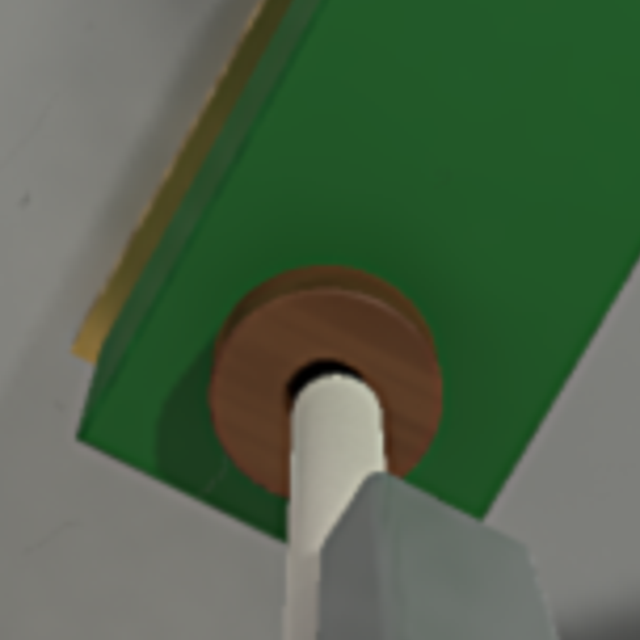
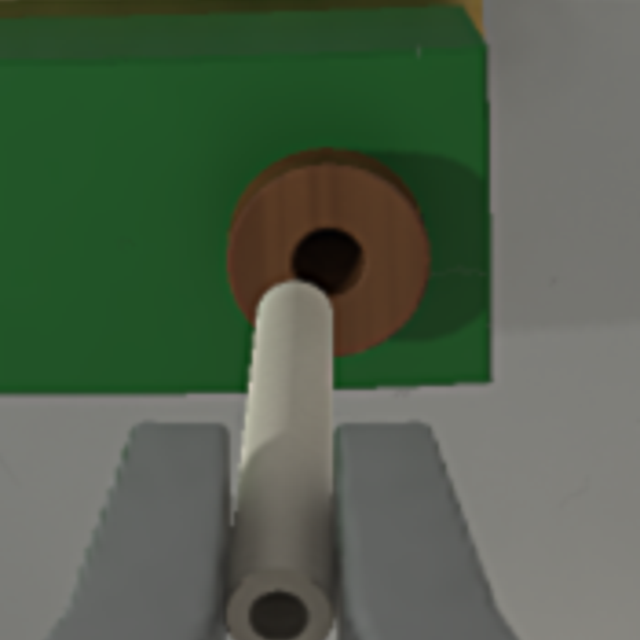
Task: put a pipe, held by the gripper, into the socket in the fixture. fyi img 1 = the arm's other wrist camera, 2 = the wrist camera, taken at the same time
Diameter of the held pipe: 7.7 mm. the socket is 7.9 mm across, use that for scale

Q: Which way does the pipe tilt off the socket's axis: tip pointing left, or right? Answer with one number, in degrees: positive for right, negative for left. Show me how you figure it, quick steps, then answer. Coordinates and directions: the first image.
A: Tip at (336, 416)
20 mm back along its center line: (338, 495)
If it were straight, that would be at (340, 503)
The difference has a component of 2.1 px left
At about 12.7 px/mm, that's 2.1 / 12.7 = 0.2 mm
Its back end leans asin(0.2 / 20) = 1° that way, so its tip points right
Answer: 1

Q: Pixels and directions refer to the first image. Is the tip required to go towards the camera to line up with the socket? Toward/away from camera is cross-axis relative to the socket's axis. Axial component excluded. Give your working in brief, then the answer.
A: The first image: tip at (336, 416), socket at (325, 400)
The second image: tip at (295, 317), socket at (328, 263)
Let g be the gap along the axis, d the offset away from the first image's camera, and s the offset to the right in the first image
s ≈ 0.9 mm
In the first image it looks 1.5 mm out along the axis: 0.34 g + 0.94 d - 0.01 s = 1.5
In the second image it looks 5.2 mm out along the axis: 0.29 g - 0.44 d - 0.85 s = 5.2
Solving: g = 14.9 mm, d = -3.8 mm
Answer: No
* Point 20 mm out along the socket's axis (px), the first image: (328, 478)
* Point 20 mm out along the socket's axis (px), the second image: (333, 320)
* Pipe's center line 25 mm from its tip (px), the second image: (290, 410)
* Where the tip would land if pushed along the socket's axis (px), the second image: (294, 274)
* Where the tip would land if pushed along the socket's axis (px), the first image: (334, 361)
